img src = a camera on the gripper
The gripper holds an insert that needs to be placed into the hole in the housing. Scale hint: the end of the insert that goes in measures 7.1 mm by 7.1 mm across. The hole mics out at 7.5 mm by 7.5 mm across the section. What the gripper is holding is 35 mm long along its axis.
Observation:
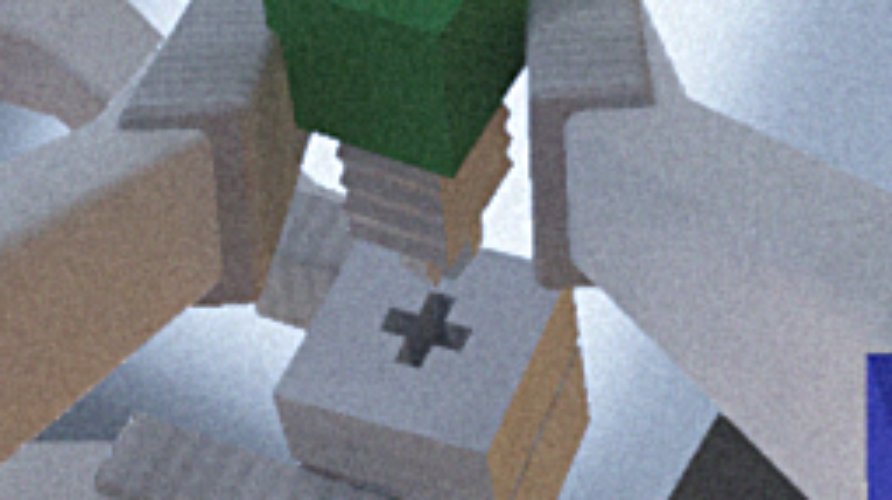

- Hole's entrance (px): (425, 329)
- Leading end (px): (440, 271)
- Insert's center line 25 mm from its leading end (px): (415, 40)
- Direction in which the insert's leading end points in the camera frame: [0.00, 0.76, 0.65]
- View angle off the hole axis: 37°
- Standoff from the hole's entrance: 13 mm
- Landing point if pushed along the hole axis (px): (459, 368)
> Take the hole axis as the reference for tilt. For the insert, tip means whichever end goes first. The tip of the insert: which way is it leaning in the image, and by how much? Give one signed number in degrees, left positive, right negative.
3°
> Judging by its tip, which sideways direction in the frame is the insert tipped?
Left
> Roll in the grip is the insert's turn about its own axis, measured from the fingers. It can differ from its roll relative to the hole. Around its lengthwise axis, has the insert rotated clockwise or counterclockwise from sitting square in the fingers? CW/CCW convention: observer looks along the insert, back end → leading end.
Clockwise
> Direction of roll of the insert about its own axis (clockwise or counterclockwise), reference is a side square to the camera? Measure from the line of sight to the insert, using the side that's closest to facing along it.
Clockwise
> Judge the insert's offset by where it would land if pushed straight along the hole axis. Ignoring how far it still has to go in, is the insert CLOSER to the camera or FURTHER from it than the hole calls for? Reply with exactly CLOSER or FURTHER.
CLOSER
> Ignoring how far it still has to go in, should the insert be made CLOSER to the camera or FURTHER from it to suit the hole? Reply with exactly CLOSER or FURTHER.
FURTHER
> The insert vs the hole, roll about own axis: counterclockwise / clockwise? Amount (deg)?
Clockwise, 3°
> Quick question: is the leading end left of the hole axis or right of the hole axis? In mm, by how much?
Right, 2 mm
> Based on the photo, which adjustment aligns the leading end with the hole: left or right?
Left
